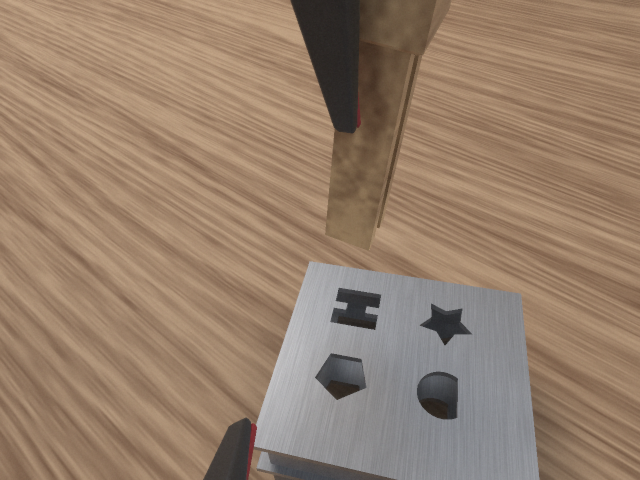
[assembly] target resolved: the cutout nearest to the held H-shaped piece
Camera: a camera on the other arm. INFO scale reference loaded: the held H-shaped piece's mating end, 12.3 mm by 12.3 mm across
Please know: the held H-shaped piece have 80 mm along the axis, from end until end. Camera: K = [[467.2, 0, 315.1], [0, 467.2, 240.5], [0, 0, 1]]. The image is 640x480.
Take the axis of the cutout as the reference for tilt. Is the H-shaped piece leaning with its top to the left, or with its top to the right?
Top to the right
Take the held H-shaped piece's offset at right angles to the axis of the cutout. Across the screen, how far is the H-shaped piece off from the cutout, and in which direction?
2 mm to the left
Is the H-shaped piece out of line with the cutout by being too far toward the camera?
No
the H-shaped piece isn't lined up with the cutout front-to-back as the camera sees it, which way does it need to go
forward, toward the camera
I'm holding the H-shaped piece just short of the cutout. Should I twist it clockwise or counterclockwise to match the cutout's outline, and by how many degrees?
Counterclockwise, 11 degrees.
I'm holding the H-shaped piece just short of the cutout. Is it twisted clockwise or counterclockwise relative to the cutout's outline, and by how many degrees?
Clockwise, 11 degrees.
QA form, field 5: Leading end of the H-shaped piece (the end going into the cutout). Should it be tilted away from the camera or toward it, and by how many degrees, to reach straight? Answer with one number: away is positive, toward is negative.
-6°
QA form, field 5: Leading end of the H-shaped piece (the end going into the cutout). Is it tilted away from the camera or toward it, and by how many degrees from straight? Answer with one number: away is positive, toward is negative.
6°
